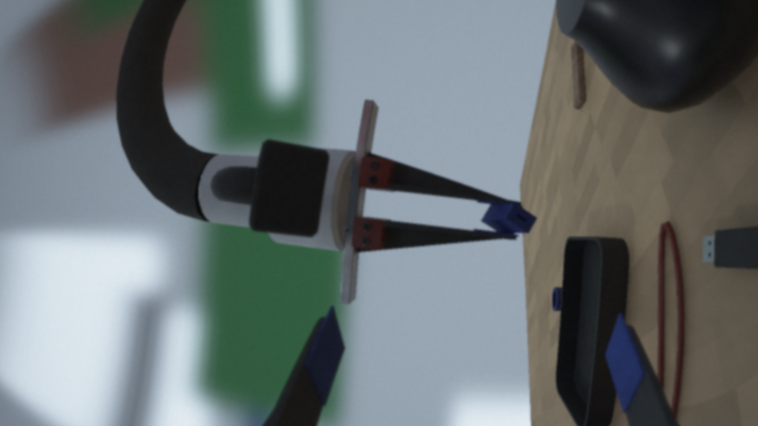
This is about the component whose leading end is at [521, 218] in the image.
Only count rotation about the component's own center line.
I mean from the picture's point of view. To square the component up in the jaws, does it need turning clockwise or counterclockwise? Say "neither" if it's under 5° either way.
counterclockwise

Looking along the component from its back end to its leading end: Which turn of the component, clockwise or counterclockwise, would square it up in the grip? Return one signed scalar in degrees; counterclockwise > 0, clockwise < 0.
-25
